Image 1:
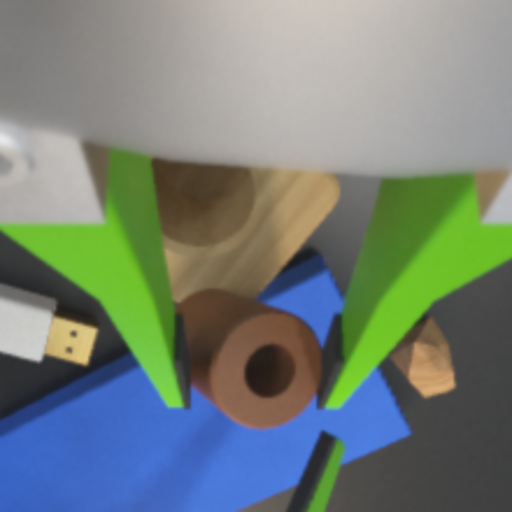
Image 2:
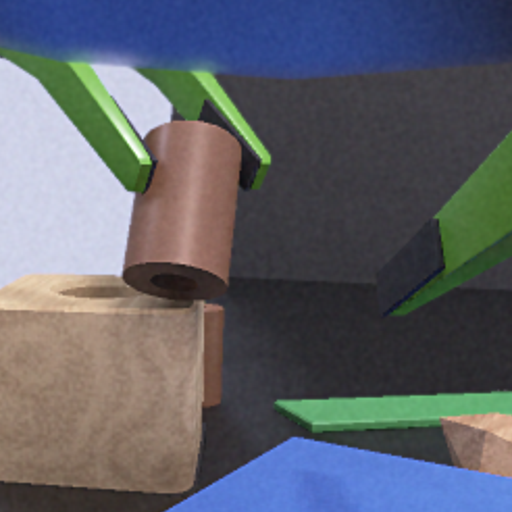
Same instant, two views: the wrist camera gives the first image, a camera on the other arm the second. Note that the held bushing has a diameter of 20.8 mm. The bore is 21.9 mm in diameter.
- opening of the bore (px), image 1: (197, 197)
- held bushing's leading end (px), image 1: (211, 338)
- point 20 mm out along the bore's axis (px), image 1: (192, 248)
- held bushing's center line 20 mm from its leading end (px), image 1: (246, 358)
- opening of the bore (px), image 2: (104, 287)
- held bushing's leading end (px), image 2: (173, 282)
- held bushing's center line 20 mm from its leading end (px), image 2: (186, 192)
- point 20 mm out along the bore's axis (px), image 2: (103, 200)
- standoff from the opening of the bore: 5.5 mm
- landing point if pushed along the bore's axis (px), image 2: (173, 310)
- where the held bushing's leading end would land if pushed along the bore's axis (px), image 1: (212, 323)
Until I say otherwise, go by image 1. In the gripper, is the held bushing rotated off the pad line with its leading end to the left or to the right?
left
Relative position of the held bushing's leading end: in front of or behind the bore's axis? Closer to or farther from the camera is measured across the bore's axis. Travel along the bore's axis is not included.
behind
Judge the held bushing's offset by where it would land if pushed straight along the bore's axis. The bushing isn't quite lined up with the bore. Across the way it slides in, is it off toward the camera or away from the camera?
away
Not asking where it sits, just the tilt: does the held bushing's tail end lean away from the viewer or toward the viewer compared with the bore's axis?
toward
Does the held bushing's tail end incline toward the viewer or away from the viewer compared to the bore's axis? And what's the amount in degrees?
26° toward
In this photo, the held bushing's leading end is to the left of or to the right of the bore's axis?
right
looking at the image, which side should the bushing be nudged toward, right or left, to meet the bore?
left
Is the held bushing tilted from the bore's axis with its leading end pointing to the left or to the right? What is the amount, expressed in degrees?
18° left
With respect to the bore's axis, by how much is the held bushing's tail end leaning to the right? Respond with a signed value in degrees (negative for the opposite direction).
18
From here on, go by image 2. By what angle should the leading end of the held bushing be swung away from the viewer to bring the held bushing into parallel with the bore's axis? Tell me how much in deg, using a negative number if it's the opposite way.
30
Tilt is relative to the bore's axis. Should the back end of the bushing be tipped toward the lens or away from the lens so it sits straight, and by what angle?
Toward the lens, 30°
